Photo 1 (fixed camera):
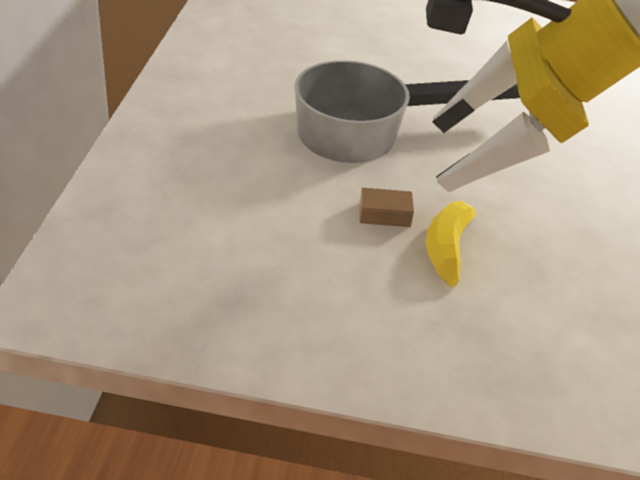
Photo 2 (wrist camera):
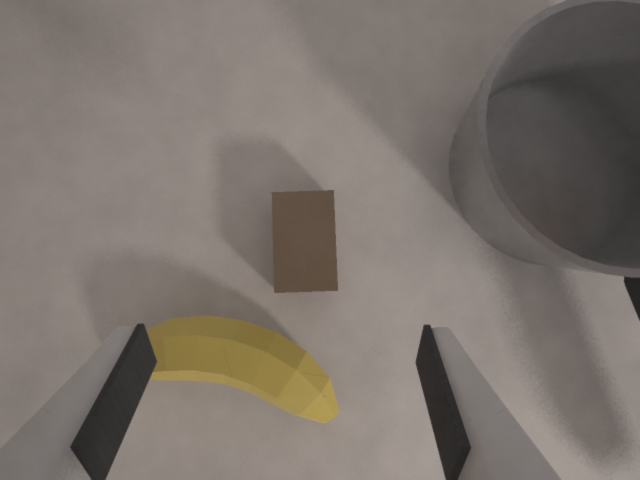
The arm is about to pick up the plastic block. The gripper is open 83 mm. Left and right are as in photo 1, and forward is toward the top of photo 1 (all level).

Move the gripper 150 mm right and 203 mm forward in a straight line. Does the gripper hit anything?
No.
